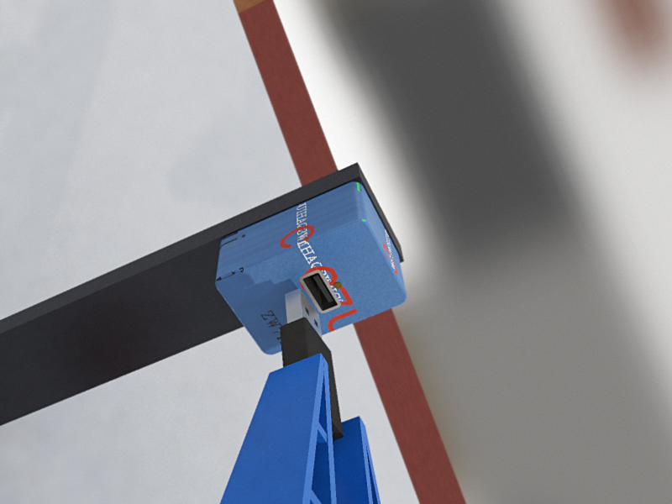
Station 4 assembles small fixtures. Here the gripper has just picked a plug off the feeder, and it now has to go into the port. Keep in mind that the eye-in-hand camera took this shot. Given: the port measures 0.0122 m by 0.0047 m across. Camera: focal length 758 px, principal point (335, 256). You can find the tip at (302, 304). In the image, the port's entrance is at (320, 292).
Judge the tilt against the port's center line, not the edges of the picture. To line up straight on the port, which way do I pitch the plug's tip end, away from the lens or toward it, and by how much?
Away from the lens, 7°
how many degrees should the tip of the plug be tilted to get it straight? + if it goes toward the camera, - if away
-7°
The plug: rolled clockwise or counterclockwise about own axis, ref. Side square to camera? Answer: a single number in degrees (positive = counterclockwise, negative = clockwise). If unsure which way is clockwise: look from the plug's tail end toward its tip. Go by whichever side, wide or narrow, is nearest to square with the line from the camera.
+22
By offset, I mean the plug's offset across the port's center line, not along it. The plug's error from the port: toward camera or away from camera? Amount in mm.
Away from camera, 1 mm.
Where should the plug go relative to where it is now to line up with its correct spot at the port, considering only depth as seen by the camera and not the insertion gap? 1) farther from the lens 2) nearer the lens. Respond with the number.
2
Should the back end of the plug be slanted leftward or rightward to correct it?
It should be slanted leftward.
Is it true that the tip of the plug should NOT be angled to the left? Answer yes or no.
yes
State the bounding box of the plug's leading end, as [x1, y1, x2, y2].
[284, 287, 319, 321]
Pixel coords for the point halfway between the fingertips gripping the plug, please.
(318, 399)
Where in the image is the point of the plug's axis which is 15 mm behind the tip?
(306, 347)
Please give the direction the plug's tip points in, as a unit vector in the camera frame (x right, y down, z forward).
[-0.11, -0.66, 0.74]
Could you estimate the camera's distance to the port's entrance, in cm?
20.3 cm
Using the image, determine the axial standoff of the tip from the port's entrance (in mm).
4 mm
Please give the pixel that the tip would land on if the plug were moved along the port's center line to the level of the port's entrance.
(301, 296)
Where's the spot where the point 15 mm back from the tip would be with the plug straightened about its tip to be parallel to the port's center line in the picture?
(302, 342)
